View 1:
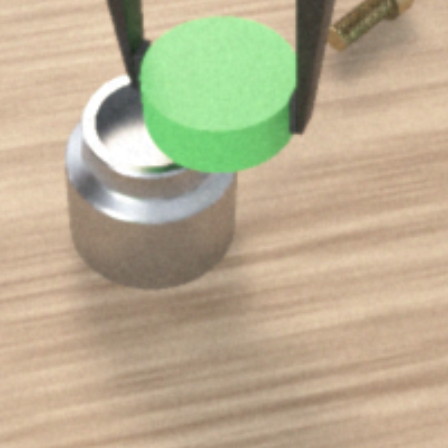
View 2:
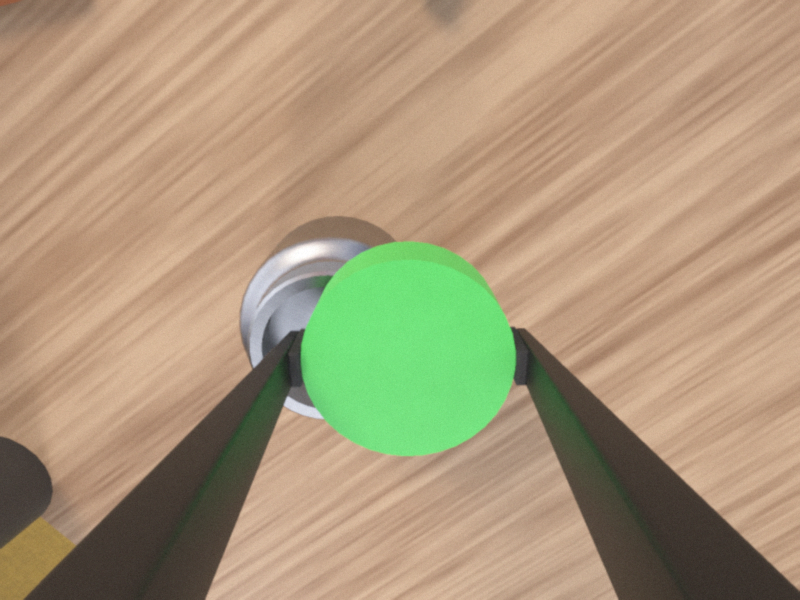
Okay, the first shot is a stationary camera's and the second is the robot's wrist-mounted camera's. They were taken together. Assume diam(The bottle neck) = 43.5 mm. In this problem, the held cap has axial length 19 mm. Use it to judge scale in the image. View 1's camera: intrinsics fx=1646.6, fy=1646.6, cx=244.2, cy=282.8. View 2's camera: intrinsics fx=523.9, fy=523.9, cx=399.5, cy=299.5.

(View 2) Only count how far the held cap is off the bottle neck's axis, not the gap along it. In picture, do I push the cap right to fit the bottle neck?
No

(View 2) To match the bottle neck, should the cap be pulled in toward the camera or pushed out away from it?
Pushed out

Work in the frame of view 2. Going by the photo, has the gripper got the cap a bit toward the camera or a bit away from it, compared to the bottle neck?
A bit toward the camera, 7.7 mm.

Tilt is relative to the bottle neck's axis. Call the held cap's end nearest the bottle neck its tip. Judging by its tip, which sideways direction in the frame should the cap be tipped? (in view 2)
Left

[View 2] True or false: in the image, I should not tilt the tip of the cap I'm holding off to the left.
False

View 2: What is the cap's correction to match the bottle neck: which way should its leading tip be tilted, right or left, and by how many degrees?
Left, 4 degrees
